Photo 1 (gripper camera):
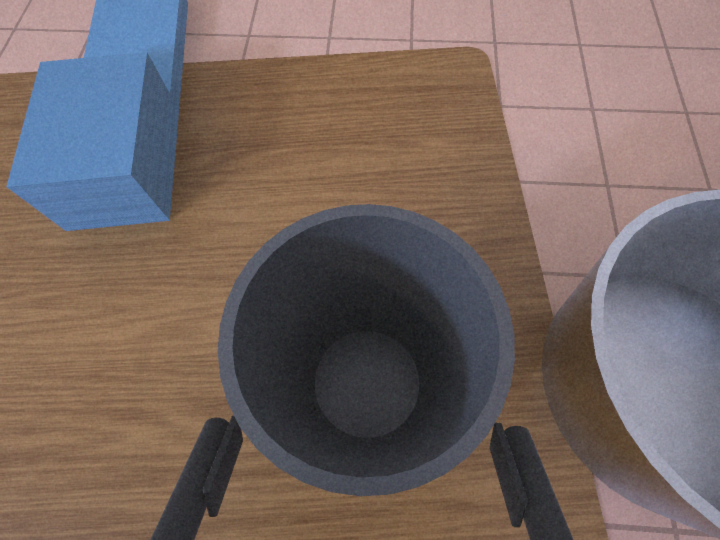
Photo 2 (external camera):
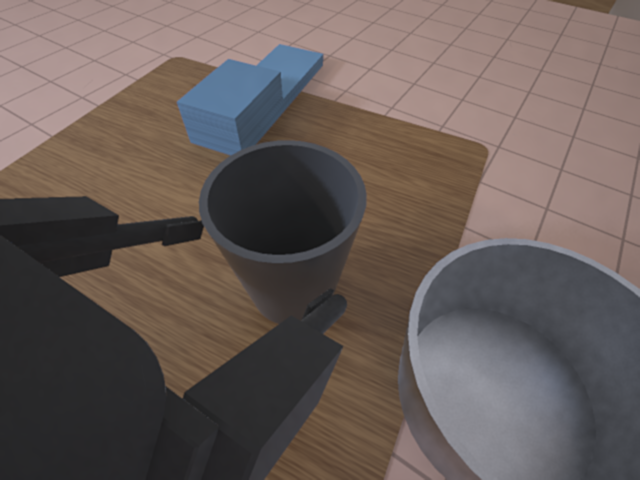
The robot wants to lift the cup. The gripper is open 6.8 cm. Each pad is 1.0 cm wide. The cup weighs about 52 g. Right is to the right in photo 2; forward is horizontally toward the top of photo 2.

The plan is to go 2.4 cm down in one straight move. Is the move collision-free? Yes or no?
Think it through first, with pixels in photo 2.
Path of the gripper's tip: [261, 261] to [266, 288]
Height above the table: 5.6 cm to 3.2 cm
Nothing is in the way.
Answer: Yes
